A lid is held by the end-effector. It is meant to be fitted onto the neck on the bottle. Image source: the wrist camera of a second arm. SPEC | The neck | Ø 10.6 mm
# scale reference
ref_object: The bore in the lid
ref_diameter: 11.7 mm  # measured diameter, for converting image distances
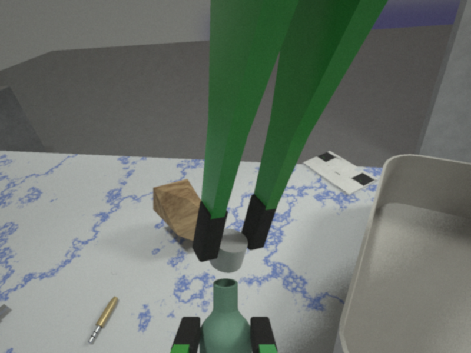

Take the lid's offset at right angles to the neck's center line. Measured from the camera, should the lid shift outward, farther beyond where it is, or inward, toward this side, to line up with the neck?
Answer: Inward
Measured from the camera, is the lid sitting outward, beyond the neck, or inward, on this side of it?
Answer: Outward
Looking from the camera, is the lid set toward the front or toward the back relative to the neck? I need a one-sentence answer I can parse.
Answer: It is set toward the back.
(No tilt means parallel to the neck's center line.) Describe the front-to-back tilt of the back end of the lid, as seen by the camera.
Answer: Leaning toward the camera
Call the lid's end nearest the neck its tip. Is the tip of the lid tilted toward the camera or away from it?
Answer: away
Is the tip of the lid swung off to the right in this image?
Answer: No.
